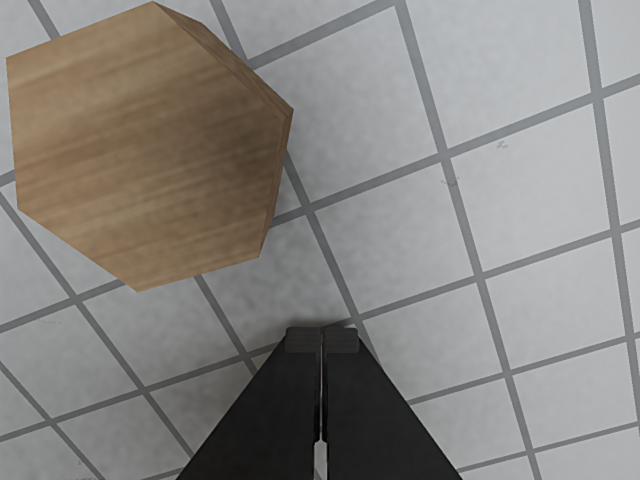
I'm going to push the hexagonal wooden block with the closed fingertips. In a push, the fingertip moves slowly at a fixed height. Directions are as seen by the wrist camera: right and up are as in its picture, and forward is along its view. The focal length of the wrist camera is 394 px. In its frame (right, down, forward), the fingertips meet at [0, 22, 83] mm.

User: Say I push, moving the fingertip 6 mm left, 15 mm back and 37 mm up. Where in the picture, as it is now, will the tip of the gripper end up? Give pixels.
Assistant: [286, 149]

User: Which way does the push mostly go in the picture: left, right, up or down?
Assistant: up

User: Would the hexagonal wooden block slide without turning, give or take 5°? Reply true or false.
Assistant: false
